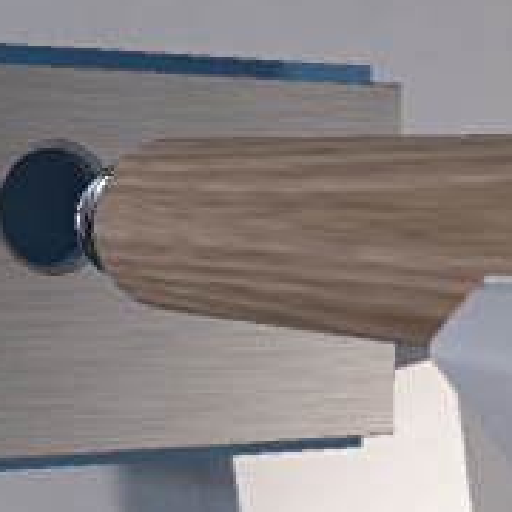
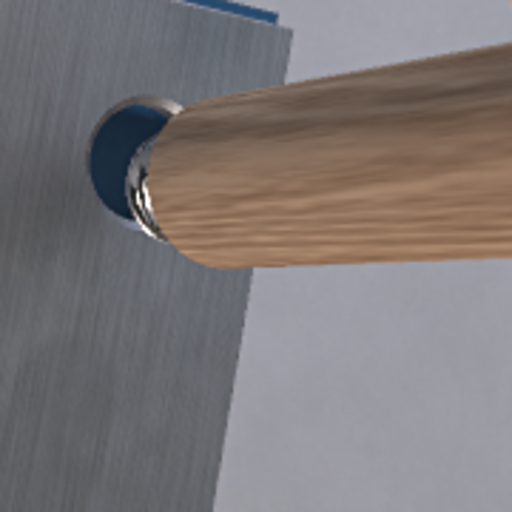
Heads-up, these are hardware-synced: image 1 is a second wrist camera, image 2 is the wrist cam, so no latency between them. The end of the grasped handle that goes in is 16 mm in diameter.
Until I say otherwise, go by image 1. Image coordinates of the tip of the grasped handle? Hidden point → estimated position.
[128, 221]
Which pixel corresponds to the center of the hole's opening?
[56, 207]
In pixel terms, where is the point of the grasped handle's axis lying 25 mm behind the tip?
[218, 227]
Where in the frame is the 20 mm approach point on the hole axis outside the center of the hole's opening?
[126, 207]
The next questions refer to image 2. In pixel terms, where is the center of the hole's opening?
[147, 163]
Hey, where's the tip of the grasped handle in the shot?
[178, 187]
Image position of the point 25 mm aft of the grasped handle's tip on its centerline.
[273, 177]
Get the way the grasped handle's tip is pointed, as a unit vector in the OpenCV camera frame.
[-0.36, 0.08, 0.93]
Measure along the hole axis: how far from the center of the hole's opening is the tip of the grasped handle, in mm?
14.7 mm
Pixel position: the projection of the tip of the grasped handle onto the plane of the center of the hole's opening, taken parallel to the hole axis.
[132, 183]
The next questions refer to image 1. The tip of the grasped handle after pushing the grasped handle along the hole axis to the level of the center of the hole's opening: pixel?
[76, 220]
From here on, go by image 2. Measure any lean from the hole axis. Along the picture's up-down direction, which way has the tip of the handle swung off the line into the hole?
Downward
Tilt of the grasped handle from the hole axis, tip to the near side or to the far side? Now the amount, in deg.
0°
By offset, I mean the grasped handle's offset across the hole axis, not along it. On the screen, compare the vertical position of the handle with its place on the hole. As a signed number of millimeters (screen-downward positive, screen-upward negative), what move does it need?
-3.1 mm
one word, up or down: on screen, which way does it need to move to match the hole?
up
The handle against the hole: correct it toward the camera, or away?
away
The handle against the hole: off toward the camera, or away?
toward the camera
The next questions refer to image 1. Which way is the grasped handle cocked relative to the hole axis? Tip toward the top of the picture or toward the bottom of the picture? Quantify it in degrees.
1° up
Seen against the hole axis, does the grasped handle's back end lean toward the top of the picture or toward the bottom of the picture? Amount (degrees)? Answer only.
1° down
